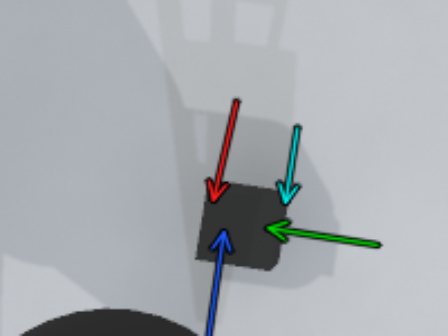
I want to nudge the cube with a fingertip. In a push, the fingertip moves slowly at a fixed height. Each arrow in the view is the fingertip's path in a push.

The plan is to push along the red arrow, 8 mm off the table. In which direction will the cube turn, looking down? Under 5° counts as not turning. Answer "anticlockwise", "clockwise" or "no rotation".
anticlockwise
